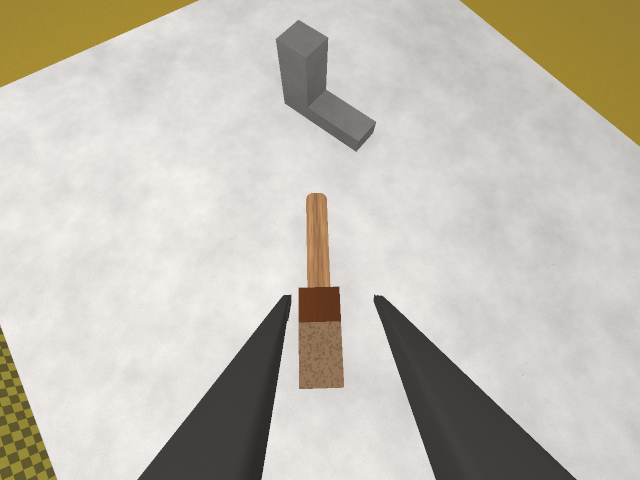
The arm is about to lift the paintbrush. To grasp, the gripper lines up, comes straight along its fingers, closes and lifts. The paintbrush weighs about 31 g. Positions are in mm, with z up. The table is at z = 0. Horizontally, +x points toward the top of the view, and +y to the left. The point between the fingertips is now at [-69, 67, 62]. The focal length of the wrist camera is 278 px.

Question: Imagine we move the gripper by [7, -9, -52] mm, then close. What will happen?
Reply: A finger hits the paintbrush on the way in.

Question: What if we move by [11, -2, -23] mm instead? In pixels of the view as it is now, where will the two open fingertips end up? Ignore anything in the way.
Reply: [297, 285] and [368, 285]
